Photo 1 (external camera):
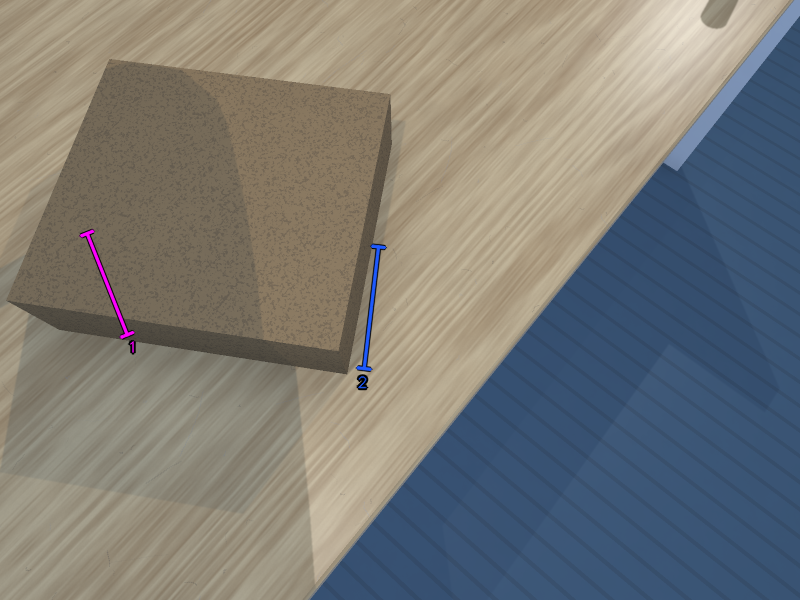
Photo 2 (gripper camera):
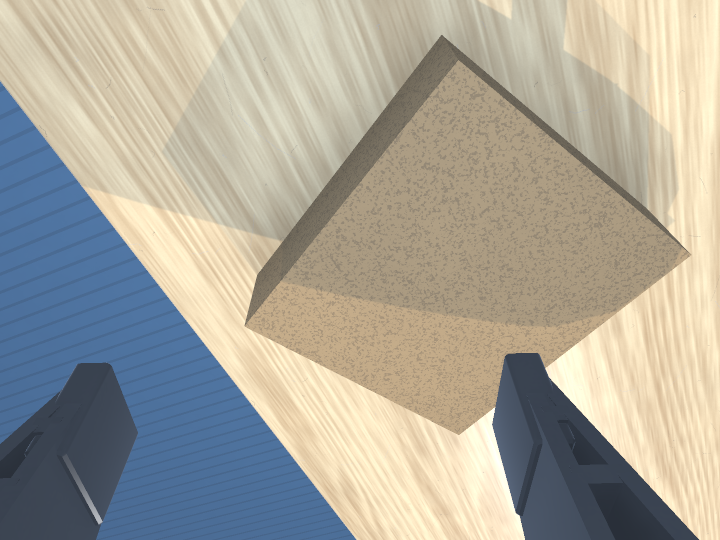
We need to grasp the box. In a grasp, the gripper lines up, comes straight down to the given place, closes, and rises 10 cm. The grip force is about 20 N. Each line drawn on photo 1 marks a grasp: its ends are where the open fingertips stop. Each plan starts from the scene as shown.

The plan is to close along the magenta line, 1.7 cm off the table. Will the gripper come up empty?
Yes

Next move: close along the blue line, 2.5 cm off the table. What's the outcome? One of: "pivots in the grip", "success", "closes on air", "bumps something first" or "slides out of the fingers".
bumps something first

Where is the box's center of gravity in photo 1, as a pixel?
[224, 212]
